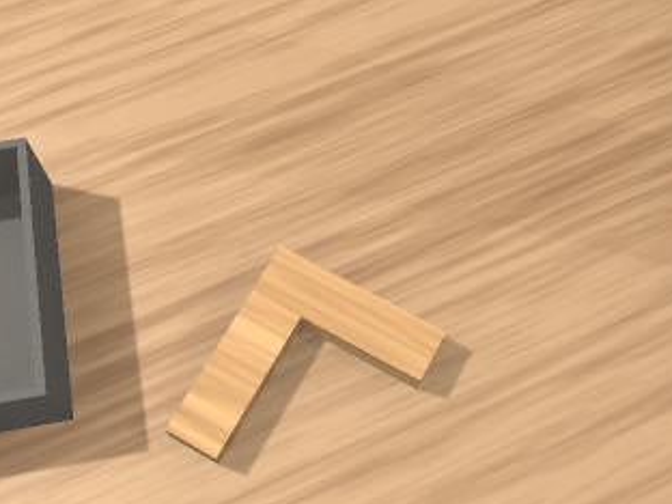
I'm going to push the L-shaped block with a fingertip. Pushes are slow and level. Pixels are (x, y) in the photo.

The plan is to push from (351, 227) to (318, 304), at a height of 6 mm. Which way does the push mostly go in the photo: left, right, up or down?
down

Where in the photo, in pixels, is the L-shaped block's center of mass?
(297, 343)

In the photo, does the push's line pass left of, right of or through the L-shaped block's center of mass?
Through it

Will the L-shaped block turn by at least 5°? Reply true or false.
false
